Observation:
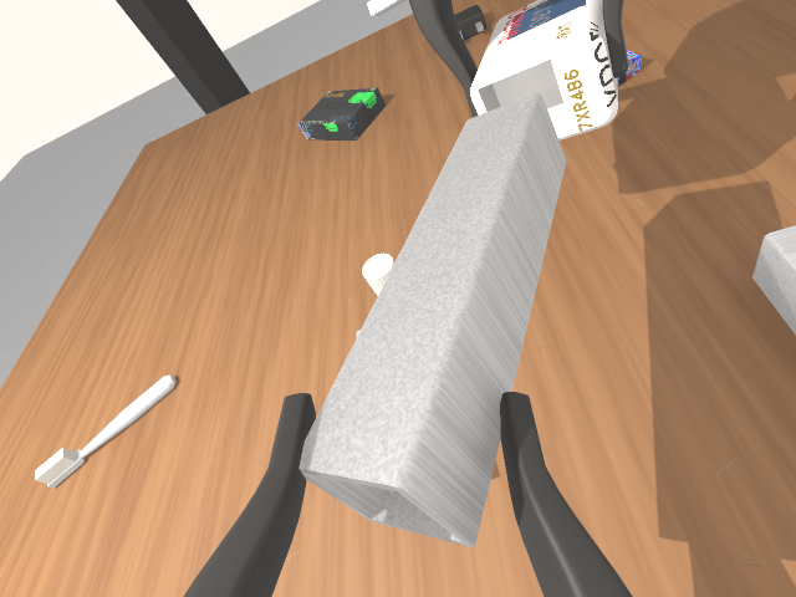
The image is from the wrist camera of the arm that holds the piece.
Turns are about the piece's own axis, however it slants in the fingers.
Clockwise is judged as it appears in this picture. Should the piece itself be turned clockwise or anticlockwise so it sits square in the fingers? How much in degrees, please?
clockwise, 33 degrees

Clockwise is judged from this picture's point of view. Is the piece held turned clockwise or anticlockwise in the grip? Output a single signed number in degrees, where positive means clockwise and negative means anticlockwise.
-33

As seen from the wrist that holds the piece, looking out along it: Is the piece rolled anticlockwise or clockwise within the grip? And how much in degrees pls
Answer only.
anticlockwise, 33 degrees
